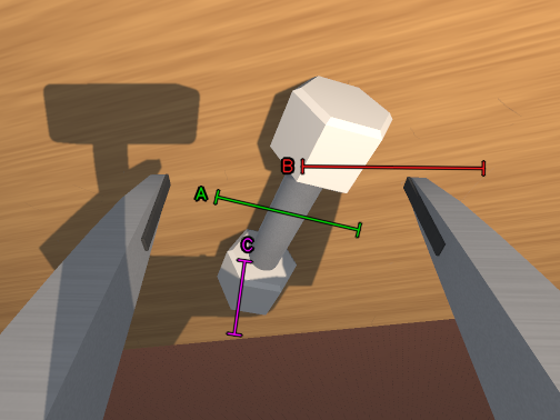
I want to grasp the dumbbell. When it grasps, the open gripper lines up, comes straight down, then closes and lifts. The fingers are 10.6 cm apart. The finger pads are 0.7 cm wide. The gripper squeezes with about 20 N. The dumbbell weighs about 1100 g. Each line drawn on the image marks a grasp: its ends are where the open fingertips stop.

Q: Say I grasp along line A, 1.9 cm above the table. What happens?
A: It's held firmly, and lifts cleanly.
